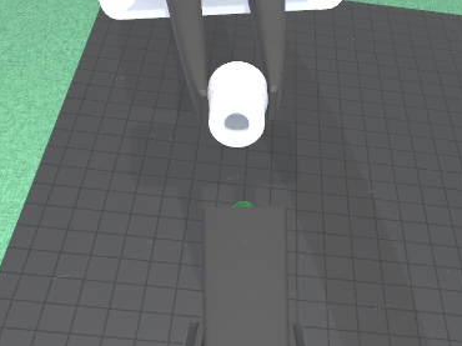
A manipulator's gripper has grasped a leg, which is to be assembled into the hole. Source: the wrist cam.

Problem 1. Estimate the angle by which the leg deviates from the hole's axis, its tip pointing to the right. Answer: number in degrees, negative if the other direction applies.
-1.6

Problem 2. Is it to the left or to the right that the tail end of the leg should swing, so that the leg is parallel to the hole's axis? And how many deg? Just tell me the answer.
1.6° left

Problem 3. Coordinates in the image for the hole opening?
[236, 124]

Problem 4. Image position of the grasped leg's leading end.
[243, 209]

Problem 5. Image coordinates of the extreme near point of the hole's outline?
[236, 113]

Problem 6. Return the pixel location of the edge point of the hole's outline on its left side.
[224, 123]

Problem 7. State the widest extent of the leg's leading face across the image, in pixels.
24

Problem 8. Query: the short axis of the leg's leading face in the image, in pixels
17

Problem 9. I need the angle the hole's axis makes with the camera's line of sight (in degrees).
38.0

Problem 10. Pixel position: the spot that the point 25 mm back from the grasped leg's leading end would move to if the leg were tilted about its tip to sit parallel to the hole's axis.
[242, 261]

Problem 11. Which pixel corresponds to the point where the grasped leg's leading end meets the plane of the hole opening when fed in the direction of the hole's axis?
[245, 124]
